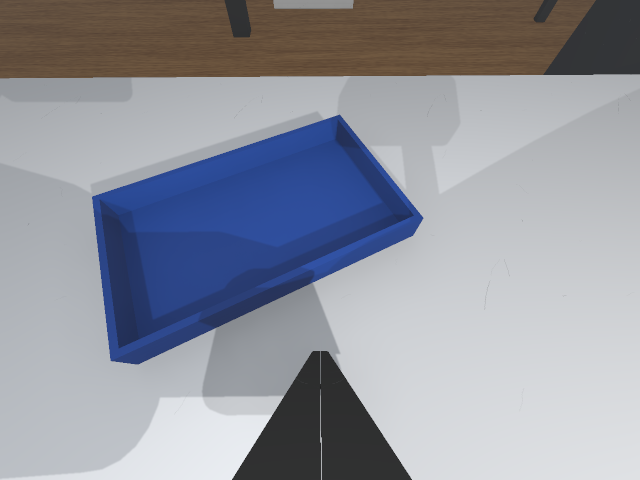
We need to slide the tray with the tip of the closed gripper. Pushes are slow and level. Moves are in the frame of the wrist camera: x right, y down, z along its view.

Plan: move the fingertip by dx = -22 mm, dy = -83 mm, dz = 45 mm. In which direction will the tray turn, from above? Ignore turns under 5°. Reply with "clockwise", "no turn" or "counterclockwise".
counterclockwise

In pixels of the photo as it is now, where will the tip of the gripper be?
(286, 200)

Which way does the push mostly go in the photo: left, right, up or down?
up

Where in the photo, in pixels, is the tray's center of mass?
(258, 220)
